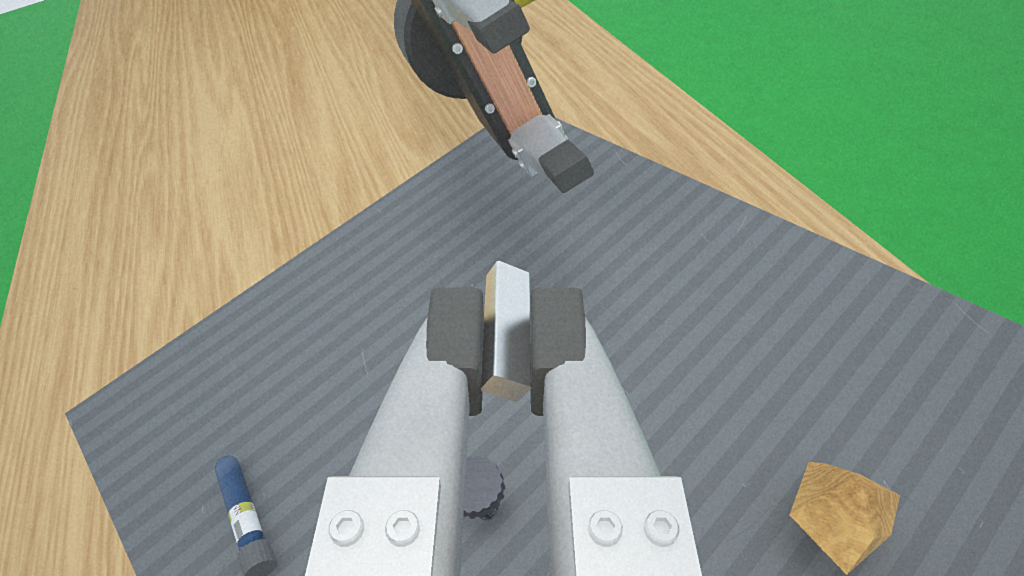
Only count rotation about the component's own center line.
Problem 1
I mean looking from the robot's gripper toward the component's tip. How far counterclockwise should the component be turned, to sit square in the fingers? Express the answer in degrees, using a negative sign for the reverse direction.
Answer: 29
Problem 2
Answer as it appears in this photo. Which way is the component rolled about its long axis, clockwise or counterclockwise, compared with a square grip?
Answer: Clockwise
